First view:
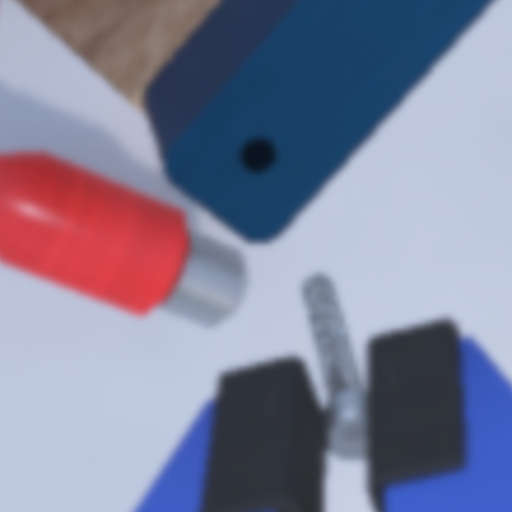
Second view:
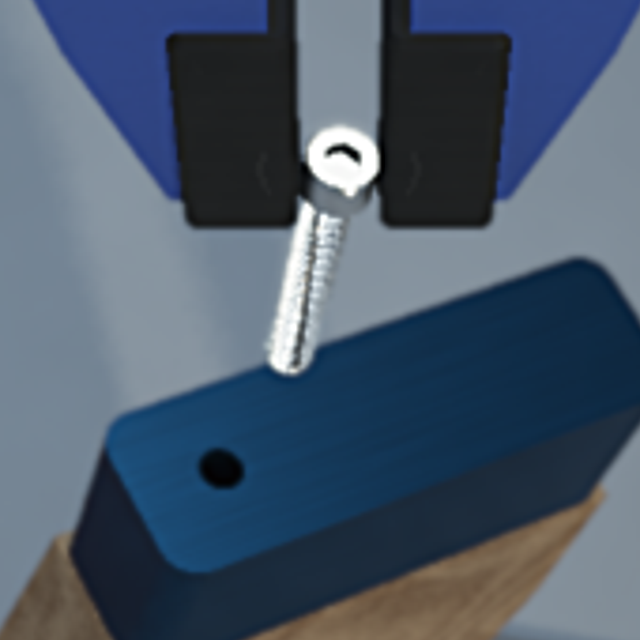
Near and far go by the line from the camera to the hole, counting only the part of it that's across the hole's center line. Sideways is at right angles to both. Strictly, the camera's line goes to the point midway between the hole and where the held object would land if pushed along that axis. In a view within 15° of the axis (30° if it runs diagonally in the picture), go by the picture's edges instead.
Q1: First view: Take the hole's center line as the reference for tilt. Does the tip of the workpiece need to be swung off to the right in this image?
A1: No.
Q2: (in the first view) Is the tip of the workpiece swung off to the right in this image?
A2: Yes.
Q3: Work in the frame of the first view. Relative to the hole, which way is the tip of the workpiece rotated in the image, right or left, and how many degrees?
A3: Right, 5 degrees
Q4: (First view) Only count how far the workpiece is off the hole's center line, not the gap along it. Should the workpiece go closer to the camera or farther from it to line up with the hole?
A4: Closer
